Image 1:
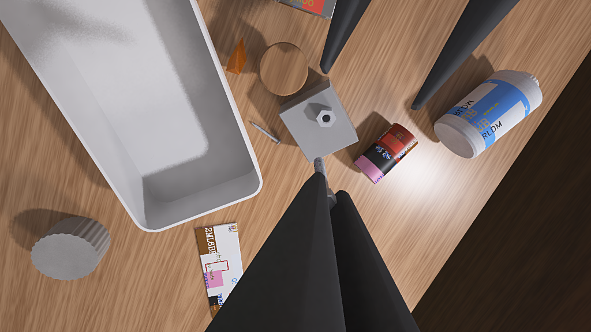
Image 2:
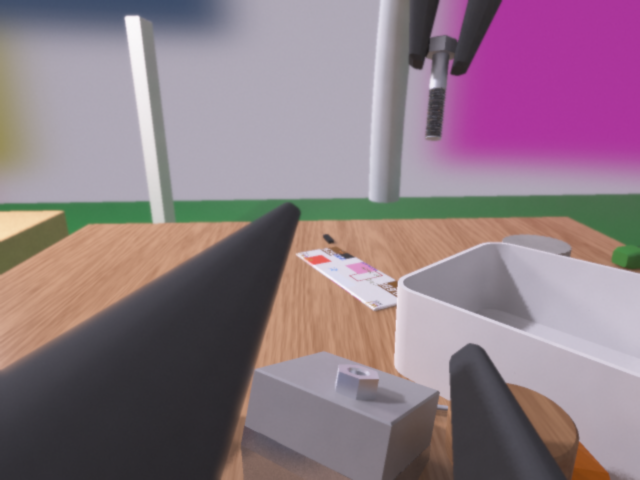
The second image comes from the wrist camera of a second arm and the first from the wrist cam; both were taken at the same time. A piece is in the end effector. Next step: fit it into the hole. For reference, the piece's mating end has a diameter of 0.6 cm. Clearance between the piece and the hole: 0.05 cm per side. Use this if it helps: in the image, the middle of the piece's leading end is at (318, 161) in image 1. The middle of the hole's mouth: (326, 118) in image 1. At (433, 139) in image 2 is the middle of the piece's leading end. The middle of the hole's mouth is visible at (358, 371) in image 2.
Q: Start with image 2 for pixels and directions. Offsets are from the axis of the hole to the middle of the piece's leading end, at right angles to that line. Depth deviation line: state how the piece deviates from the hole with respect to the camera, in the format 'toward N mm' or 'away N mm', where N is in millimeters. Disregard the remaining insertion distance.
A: toward 2.8 mm
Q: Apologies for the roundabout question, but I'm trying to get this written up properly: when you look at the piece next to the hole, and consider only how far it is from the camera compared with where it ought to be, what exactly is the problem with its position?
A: It's too close to the camera
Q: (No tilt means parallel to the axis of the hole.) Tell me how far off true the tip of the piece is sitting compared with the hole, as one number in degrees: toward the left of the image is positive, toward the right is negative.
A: -5°
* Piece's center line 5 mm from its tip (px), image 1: (319, 166)
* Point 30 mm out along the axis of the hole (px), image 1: (327, 133)
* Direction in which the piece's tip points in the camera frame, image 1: [0.01, -0.55, 0.83]
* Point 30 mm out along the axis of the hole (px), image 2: (372, 291)
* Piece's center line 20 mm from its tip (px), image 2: (438, 81)
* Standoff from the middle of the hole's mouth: 87.0 mm
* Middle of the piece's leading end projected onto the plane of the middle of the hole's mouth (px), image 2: (388, 380)
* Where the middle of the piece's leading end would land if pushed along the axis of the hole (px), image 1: (318, 108)
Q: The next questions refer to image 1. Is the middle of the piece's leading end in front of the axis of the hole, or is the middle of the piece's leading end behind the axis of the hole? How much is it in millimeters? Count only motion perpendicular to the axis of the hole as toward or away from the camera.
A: 9.7 mm in front
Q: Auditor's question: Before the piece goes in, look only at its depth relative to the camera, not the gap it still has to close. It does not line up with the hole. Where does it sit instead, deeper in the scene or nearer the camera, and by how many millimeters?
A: Nearer the camera, 9.7 mm
